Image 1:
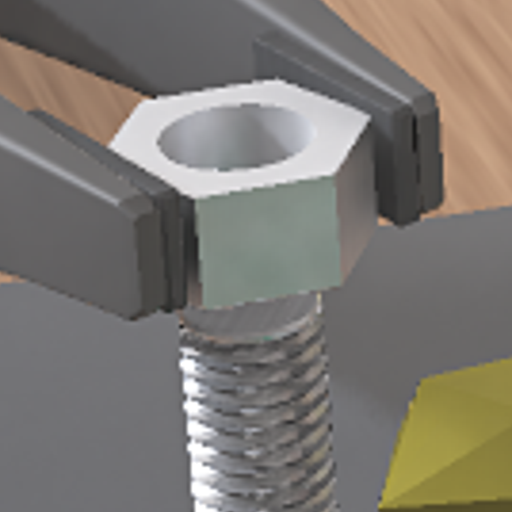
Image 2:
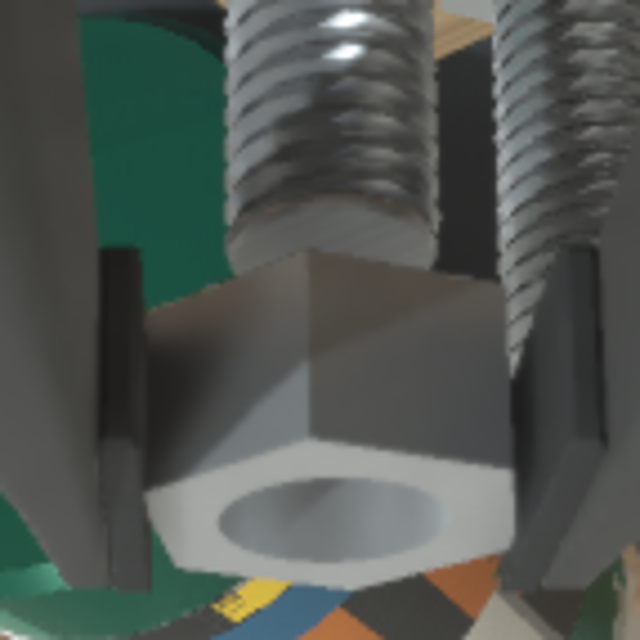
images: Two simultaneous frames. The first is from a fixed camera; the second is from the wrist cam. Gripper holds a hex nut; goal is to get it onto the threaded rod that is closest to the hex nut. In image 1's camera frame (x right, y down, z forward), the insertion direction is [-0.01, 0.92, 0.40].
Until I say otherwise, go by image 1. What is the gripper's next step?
It's lined up and straight, so push it straight on.
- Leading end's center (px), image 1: (245, 250)
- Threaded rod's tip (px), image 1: (249, 302)
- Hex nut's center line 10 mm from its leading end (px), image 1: (236, 139)
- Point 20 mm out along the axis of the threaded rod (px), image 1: (232, 80)
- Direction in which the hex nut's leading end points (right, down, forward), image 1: [-0.02, 0.92, 0.40]
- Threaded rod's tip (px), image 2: (332, 260)
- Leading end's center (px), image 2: (331, 345)
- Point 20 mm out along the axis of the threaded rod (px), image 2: (337, 608)
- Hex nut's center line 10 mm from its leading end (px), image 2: (333, 519)
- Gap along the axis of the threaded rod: 4.9 mm
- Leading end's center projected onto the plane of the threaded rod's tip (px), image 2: (329, 262)
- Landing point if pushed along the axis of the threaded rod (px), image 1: (249, 303)
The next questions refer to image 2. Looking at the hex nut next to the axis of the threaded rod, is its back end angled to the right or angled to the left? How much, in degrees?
0 degrees
